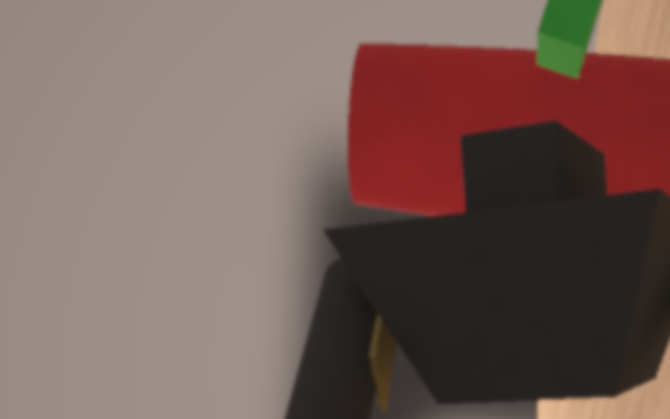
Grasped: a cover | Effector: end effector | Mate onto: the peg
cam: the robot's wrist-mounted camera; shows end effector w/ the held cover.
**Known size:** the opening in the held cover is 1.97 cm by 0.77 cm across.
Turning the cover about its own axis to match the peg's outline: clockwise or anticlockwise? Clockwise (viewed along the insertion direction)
Clockwise

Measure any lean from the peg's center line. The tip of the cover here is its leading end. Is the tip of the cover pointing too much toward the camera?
No

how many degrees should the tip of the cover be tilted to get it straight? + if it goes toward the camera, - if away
+5°

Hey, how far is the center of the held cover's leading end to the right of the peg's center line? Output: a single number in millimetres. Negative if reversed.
1.0

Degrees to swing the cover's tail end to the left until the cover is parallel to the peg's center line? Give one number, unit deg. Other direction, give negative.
22

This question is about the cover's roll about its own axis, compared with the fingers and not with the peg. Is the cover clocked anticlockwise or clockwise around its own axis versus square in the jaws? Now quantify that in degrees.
Anticlockwise, 18°

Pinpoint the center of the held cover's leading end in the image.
(537, 144)

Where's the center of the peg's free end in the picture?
(558, 57)

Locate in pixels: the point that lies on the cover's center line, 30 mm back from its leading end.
(552, 350)

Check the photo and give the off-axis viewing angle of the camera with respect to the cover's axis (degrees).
78°

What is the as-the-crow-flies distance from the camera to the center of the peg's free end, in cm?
13.2 cm

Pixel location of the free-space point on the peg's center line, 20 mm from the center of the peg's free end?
(515, 189)

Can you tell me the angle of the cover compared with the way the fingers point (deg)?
48°

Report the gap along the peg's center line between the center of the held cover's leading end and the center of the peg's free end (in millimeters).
13.1 mm

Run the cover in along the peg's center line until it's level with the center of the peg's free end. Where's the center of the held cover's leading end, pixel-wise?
(566, 56)

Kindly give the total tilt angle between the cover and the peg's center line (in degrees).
23°
